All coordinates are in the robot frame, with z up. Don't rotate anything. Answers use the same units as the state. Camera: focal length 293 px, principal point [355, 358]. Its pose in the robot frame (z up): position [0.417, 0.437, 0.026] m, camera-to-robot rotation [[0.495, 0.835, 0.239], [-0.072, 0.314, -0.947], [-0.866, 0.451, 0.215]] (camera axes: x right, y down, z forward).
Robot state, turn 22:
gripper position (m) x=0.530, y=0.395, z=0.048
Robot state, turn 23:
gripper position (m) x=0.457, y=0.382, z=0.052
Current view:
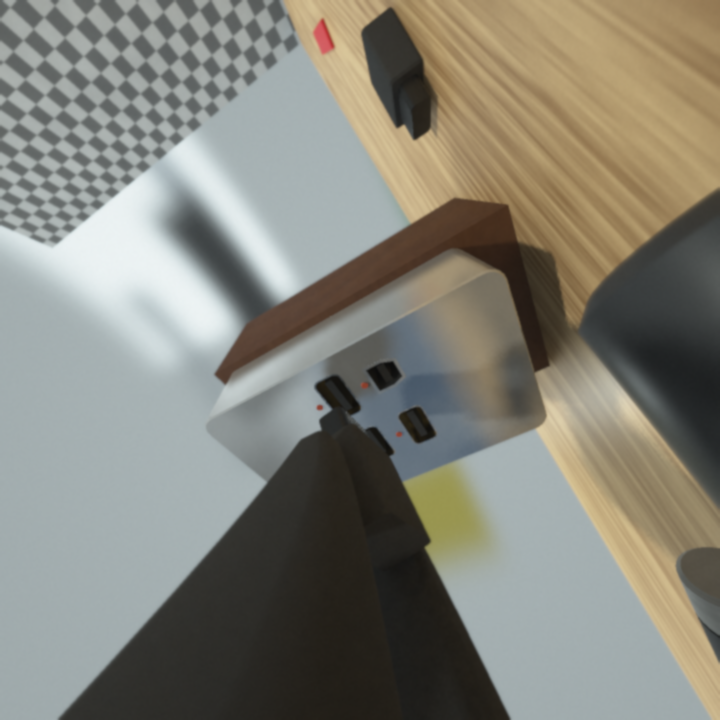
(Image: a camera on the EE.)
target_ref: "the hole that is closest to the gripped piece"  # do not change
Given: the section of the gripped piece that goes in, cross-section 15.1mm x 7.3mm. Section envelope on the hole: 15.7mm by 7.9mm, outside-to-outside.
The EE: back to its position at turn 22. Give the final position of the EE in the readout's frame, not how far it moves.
x=0.530, y=0.395, z=0.048
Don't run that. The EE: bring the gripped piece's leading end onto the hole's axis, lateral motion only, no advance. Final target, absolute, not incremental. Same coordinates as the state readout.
x=0.455, y=0.383, z=0.052
